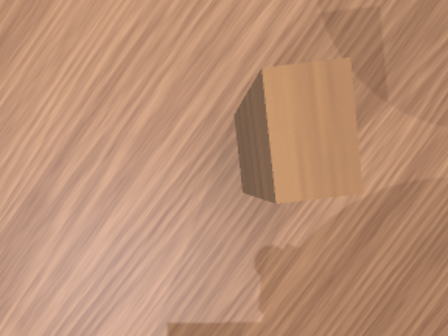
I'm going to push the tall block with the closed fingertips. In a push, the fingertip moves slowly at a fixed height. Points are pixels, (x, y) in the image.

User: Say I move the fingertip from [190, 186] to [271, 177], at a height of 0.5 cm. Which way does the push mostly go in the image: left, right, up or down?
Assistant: right

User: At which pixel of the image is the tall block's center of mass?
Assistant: [281, 143]

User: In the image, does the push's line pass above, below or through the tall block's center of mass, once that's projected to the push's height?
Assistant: Below it

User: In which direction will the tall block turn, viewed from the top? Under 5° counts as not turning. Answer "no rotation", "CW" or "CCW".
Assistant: CCW
